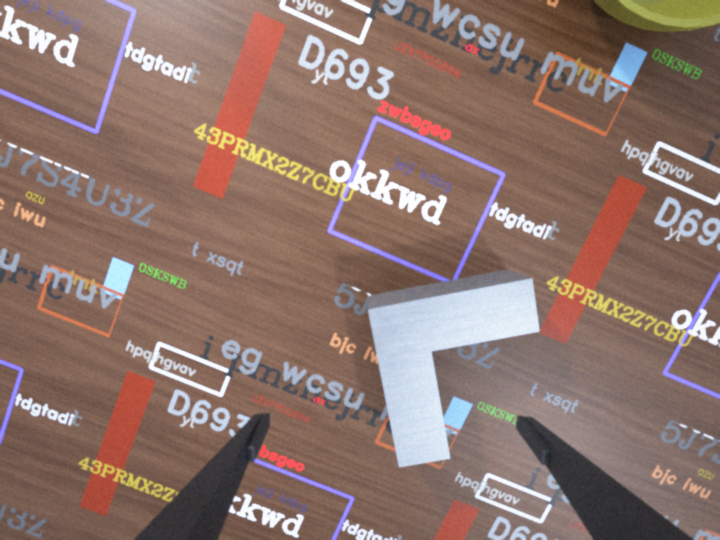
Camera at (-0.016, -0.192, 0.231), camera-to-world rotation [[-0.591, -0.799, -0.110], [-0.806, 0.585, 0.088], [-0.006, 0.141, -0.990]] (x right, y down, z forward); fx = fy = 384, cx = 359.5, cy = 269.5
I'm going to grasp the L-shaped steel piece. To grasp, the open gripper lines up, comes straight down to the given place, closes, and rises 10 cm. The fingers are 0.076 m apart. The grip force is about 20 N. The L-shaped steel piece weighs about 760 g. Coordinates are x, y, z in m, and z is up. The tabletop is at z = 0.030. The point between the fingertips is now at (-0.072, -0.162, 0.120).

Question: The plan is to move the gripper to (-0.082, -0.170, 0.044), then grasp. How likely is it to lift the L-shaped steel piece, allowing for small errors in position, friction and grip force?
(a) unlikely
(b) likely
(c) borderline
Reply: b

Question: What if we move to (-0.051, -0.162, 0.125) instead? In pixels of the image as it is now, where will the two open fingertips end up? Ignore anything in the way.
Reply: (220, 371) and (481, 374)

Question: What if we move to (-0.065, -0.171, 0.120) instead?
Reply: (279, 383) and (528, 386)
